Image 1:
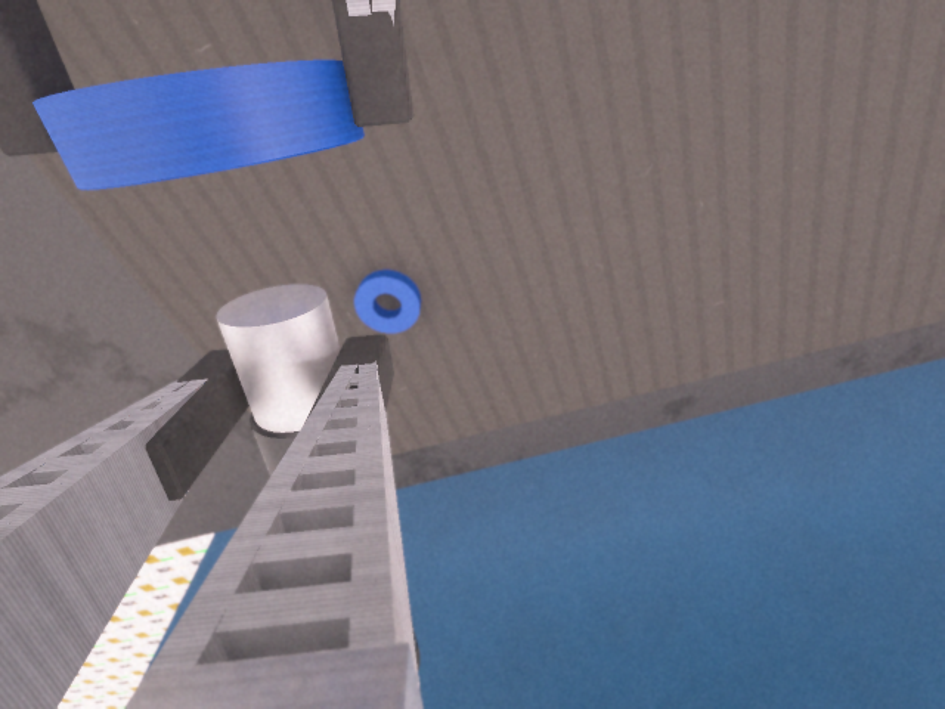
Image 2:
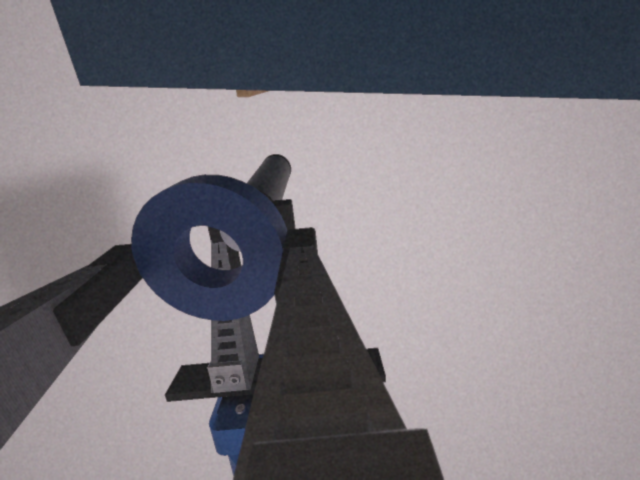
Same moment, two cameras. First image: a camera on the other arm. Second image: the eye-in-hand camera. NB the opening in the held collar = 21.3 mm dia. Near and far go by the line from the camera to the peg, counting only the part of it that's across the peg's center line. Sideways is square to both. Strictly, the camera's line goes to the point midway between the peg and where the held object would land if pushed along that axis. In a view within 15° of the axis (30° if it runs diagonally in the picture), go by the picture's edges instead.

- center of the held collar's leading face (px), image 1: (234, 159)
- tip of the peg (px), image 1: (273, 303)
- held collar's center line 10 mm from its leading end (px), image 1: (211, 96)
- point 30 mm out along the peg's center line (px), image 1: (220, 134)
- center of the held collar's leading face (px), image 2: (221, 242)
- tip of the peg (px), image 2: (244, 230)
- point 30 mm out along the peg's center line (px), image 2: (226, 264)
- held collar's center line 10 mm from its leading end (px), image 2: (210, 255)
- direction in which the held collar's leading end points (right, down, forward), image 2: [0.03, -0.40, 0.92]
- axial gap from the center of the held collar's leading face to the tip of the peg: 26 mm
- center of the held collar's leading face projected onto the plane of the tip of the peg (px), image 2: (237, 217)
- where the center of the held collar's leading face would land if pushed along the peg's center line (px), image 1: (274, 292)
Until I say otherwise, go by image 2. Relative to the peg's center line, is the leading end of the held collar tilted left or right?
right
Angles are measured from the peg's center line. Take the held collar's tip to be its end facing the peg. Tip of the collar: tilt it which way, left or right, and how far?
3° to the left
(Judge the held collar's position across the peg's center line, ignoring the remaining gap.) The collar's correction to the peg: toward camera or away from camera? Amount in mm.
Away from camera, 4 mm.
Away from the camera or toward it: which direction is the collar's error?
Toward the camera.
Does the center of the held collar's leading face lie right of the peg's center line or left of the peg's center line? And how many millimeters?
5 mm left
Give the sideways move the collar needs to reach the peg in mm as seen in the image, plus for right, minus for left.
+5 mm
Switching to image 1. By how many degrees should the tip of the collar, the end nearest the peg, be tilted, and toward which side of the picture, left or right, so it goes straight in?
3° to the left
